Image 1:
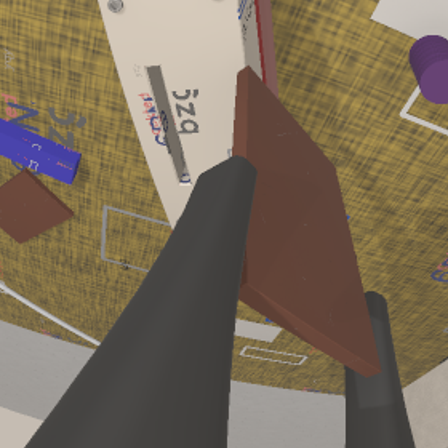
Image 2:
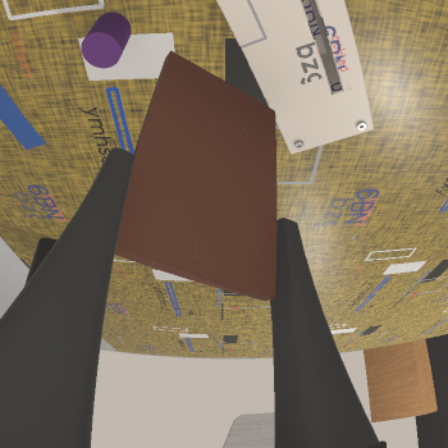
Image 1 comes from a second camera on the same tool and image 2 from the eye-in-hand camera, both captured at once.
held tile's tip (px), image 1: [290, 123]
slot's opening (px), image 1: [169, 131]
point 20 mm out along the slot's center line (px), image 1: [154, 172]
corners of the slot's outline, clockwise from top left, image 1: [145, 68], [159, 66], [191, 184], [179, 184]
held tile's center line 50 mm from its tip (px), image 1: [306, 247]
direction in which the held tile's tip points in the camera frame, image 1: [-0.12, -0.67, 0.73]
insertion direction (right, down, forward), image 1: [-0.03, -0.70, 0.71]
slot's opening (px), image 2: [322, 42]
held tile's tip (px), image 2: [223, 84]
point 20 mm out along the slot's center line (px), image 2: [336, 73]
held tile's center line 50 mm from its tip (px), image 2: [208, 198]
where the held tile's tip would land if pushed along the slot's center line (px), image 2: [223, 82]
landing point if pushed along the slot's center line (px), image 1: [290, 119]

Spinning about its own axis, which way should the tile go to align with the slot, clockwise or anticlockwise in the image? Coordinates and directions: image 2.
It should go clockwise.

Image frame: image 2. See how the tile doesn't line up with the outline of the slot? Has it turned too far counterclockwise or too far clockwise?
counterclockwise

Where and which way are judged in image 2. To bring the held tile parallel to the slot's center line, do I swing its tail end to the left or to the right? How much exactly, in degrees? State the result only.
right, 5°

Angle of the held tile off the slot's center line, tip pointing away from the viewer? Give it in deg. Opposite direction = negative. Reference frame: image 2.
-3

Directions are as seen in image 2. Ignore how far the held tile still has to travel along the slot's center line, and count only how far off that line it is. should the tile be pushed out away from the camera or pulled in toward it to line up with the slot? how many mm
pulled in toward the camera, 9 mm

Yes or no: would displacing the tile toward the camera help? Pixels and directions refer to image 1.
No
